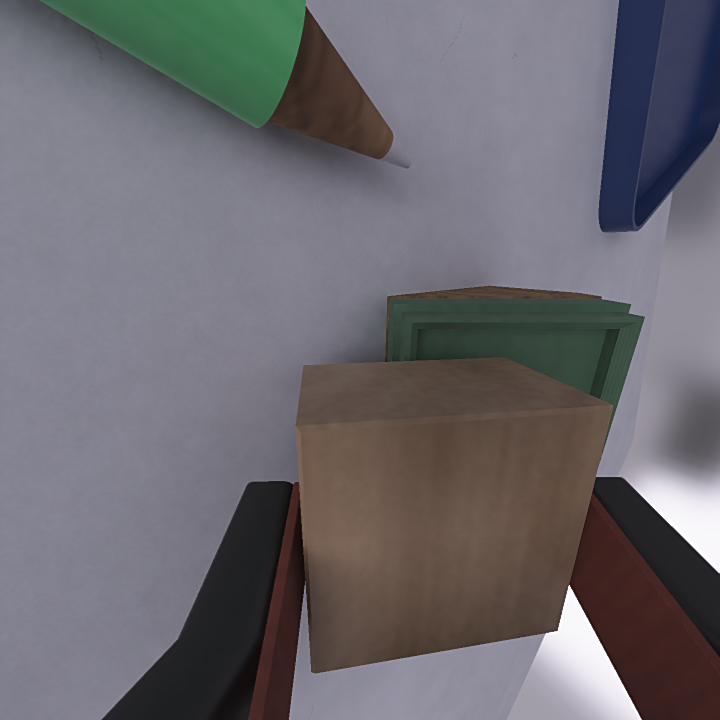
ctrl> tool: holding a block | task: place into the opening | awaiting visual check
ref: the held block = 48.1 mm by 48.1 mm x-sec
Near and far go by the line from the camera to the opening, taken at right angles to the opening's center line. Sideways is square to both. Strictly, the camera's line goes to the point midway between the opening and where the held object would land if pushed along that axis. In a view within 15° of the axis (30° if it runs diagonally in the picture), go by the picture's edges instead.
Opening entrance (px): (507, 423)
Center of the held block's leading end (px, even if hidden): (403, 450)
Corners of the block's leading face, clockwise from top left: (306, 366), (500, 359), (479, 516), (315, 534)
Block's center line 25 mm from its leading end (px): (442, 528)
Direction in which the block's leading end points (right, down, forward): [-0.14, -0.27, 0.95]
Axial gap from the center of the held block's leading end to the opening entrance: 5.3 mm
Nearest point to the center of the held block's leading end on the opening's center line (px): (517, 434)
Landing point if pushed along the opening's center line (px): (400, 438)
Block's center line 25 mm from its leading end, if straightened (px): (426, 535)
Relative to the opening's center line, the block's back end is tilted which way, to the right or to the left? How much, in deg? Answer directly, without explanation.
Right, 7°
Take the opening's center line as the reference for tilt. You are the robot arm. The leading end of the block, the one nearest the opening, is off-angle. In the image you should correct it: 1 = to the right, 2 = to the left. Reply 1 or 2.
1
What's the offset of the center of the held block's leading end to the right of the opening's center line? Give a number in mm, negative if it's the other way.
-26.9
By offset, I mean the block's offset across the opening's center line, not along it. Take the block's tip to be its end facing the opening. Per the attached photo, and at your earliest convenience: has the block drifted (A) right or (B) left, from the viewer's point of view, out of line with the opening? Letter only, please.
B
